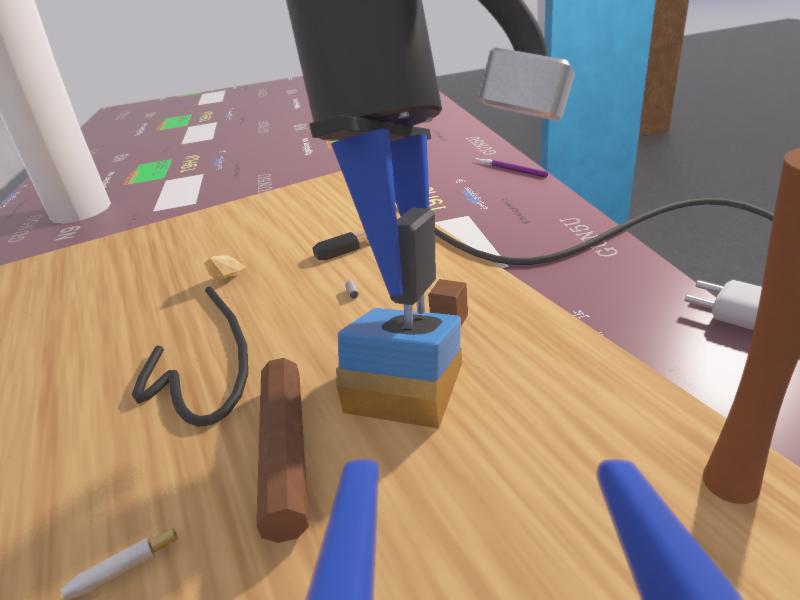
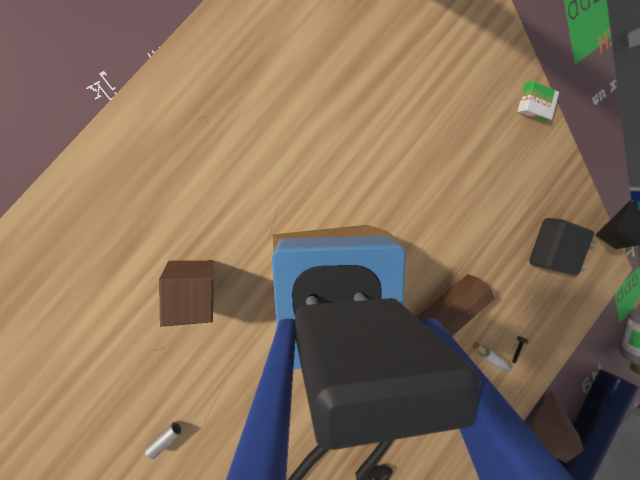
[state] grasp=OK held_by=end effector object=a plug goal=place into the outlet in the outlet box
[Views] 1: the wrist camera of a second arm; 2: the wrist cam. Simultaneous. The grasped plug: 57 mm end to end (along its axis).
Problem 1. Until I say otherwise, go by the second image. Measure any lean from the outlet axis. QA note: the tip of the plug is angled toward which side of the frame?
Left
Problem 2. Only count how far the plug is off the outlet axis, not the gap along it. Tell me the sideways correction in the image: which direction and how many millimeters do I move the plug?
Right, 0.7 mm
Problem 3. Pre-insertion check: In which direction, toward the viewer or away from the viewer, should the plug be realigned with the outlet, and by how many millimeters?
Away from the viewer, 1.4 mm
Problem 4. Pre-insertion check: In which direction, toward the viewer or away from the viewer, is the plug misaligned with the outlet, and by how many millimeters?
Toward the viewer, 1.4 mm
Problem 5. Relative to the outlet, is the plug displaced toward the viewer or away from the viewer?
Toward the viewer
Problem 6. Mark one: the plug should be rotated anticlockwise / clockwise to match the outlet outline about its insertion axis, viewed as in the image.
anticlockwise
